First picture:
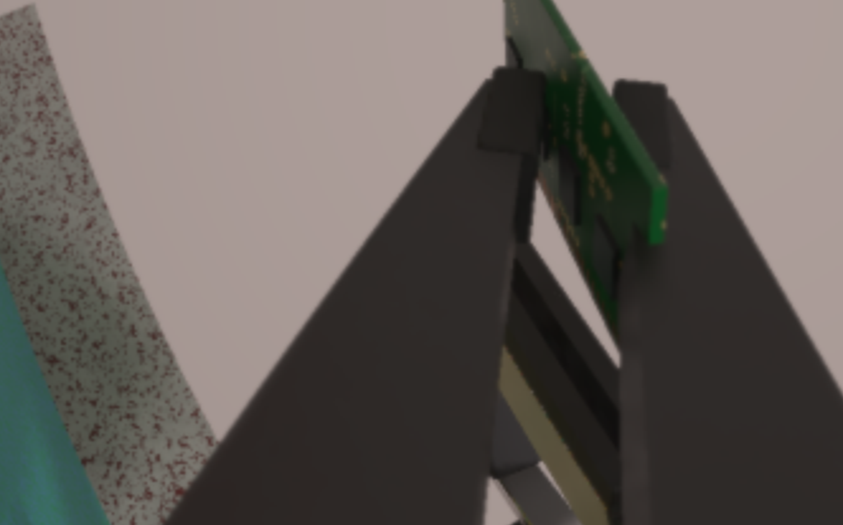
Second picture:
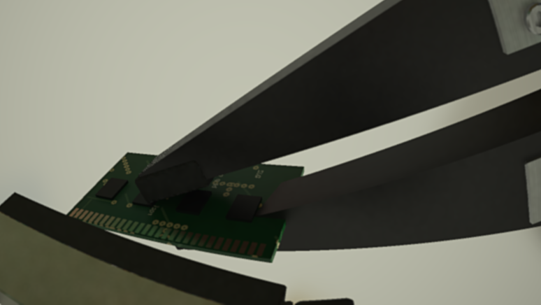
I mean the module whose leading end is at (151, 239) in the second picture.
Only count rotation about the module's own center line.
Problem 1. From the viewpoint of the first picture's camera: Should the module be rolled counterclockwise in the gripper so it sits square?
No
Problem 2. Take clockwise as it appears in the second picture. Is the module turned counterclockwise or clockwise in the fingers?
Clockwise
